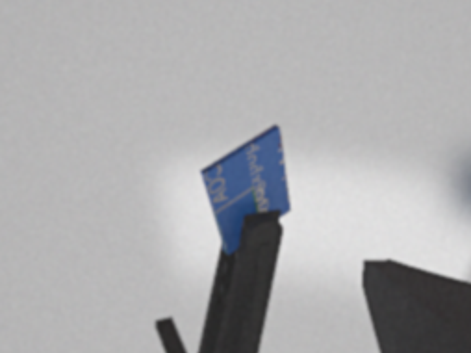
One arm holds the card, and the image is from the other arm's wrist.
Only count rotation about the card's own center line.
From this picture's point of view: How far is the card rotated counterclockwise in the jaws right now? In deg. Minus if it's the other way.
13
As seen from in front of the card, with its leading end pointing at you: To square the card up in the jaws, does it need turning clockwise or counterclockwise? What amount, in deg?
13° clockwise
